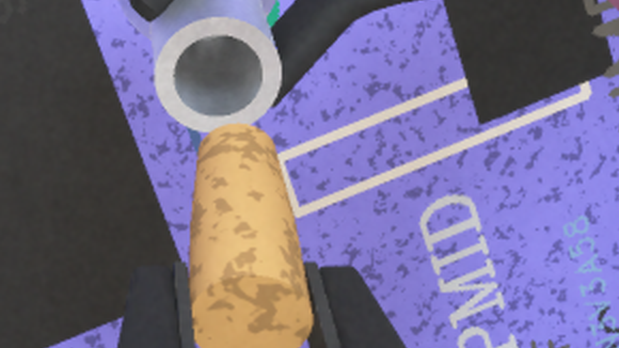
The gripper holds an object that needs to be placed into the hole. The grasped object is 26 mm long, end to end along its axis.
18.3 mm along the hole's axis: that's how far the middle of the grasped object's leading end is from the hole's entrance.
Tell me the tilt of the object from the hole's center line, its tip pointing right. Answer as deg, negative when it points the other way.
4

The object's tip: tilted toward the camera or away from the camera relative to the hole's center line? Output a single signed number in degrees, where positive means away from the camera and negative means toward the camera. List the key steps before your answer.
Tip at (236, 155)
20 mm back along its center line: (246, 276)
If it were straight, that would be at (256, 250)
The difference has a component of 25.6 px away from the camera
At about 8.57 px/mm, that's 25.6 / 8.57 = 3.0 mm
Its rear end leans asin(3.0 / 20) = 9° that way, so its tip points toward the camera
=> -9
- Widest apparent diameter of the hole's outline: 90 px
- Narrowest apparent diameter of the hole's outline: 81 px
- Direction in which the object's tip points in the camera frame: [0.04, -0.52, 0.85]
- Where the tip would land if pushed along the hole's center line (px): (223, 88)
